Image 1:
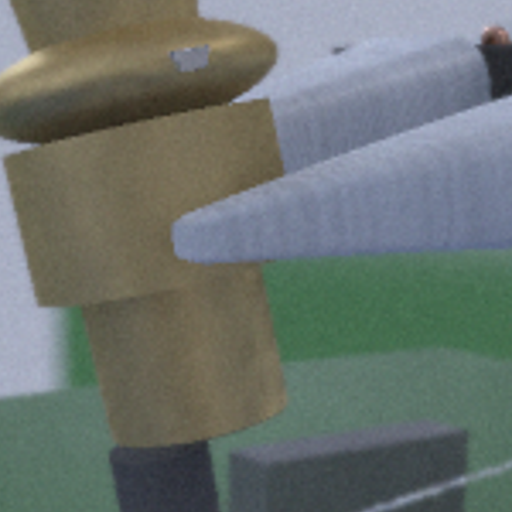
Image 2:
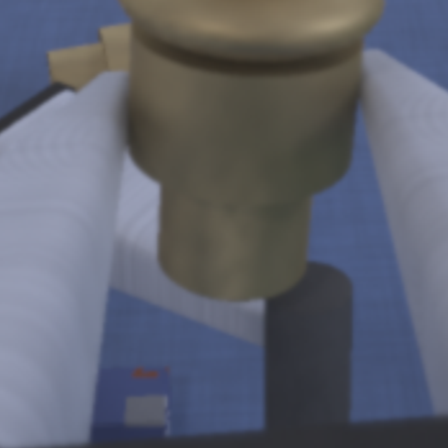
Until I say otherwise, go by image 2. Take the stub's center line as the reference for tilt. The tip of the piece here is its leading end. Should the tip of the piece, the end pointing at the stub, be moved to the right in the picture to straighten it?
Yes
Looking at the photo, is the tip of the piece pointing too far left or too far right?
It's pointing too far left.
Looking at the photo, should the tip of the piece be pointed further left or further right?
It should be pointed further right.
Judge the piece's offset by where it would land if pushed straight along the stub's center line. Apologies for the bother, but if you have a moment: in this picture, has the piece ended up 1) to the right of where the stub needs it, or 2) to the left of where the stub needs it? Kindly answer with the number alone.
2
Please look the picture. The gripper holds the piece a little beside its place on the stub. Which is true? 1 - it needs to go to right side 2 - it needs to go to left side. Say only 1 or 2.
1
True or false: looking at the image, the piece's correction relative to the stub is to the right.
True
